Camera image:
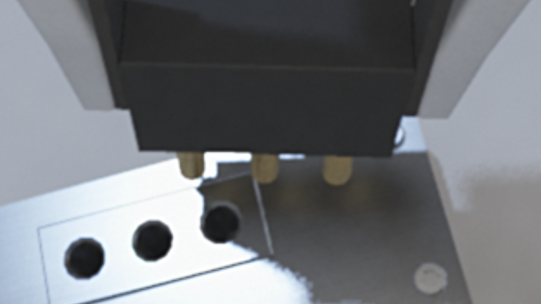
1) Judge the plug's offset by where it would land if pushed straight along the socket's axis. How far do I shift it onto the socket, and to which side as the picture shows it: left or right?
20 mm to the left
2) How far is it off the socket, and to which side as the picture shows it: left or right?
20 mm to the right
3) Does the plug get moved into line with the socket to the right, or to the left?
left
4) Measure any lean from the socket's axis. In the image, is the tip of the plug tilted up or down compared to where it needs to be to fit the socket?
down
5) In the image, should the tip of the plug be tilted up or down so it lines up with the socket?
up
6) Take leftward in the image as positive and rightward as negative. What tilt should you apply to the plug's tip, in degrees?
-9°
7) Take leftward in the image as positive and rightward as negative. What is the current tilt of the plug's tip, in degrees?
9°
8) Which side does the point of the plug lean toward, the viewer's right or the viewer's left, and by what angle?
The viewer's left, 9°
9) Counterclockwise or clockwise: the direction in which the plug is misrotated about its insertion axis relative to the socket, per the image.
clockwise
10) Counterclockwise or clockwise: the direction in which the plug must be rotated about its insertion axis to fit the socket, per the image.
counterclockwise
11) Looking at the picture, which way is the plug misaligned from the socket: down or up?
Up
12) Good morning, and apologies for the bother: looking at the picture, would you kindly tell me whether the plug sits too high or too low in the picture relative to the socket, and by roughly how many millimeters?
Too high, by 10 mm
